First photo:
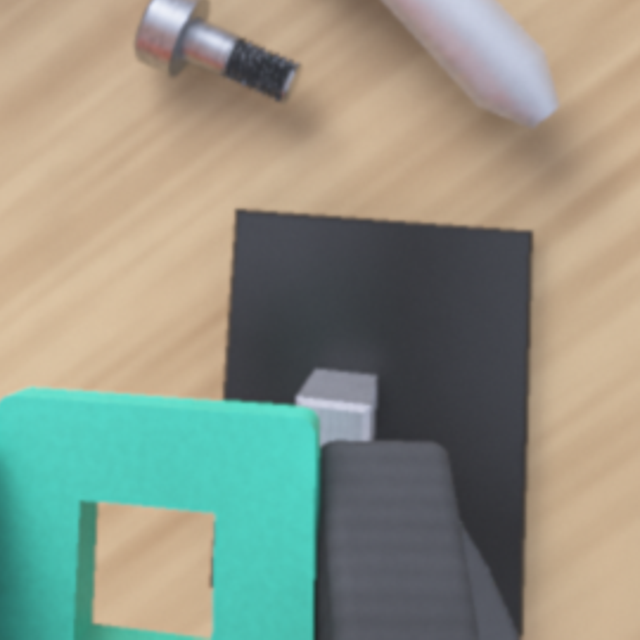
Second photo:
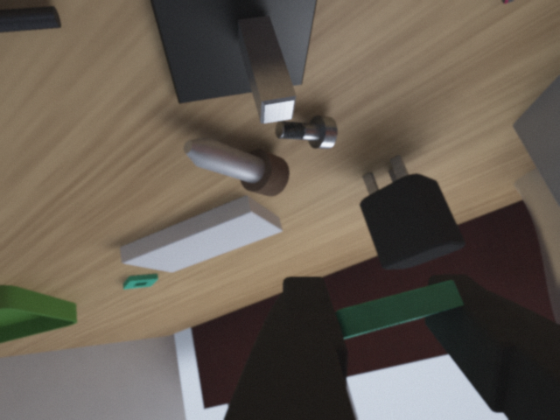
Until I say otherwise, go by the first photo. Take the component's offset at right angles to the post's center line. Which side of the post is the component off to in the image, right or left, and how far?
Left, 9.6 mm

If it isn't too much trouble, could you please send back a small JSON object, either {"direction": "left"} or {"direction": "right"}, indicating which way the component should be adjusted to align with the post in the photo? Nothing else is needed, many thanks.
{"direction": "right"}

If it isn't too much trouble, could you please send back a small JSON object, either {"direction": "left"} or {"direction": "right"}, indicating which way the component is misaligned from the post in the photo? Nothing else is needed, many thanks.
{"direction": "left"}

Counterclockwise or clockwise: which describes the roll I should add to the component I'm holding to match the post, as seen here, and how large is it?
Clockwise, 2°.

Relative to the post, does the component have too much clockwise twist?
No.

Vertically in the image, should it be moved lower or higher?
Lower
